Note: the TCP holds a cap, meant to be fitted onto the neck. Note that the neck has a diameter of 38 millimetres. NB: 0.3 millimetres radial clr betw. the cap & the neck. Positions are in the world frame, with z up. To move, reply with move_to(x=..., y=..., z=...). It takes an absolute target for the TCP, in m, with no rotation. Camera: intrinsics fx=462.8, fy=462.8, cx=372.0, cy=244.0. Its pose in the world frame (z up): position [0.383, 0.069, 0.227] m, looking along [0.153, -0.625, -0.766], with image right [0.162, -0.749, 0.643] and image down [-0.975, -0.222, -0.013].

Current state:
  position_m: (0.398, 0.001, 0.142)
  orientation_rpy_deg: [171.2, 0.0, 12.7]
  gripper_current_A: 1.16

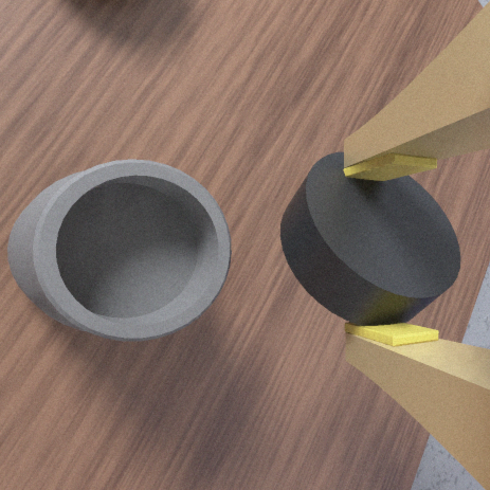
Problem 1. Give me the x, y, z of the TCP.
(0.398, 0.001, 0.142)
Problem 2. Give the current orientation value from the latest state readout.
[171.2, 0.0, 12.7]
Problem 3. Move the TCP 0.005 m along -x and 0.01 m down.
move_to(x=0.393, y=0.001, z=0.132)
